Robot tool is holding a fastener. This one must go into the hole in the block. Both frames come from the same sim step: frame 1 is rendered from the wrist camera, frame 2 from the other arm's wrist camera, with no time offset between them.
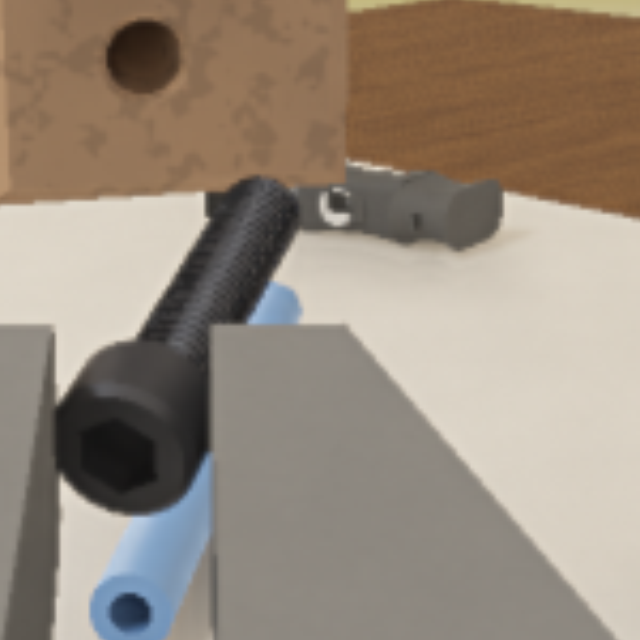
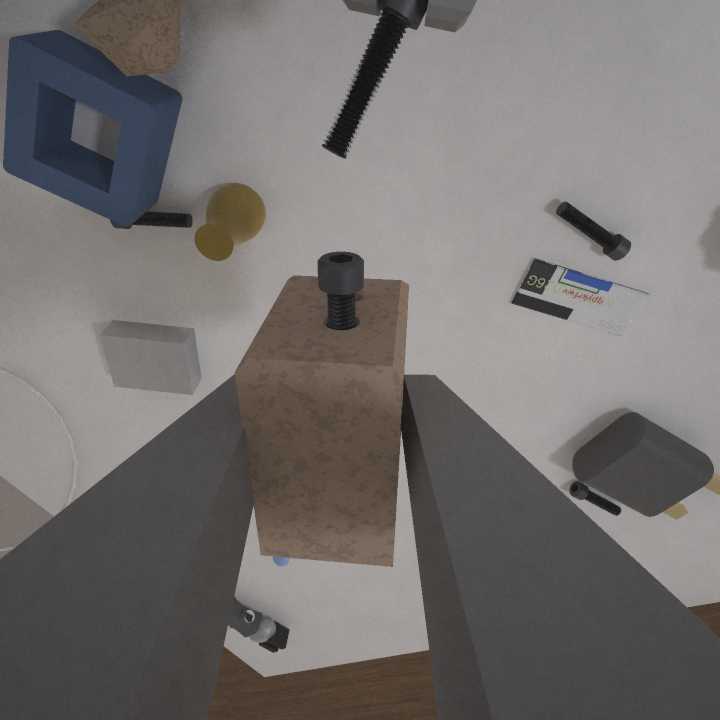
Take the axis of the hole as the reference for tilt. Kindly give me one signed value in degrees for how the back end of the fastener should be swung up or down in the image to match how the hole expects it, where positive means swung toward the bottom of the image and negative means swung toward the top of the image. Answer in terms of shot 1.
-8.6°

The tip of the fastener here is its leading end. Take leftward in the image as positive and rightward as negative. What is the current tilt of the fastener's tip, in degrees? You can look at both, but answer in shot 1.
-26.2°

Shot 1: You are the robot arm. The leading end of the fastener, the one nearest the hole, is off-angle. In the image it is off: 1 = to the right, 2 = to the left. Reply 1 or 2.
1

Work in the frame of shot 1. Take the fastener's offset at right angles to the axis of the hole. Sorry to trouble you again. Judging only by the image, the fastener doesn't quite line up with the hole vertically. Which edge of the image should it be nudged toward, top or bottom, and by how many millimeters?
Top, 3 mm

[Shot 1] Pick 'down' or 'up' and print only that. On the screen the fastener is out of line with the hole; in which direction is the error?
down

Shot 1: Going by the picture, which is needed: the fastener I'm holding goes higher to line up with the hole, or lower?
higher

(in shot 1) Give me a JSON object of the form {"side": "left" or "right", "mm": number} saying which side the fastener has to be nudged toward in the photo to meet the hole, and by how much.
{"side": "left", "mm": 3}
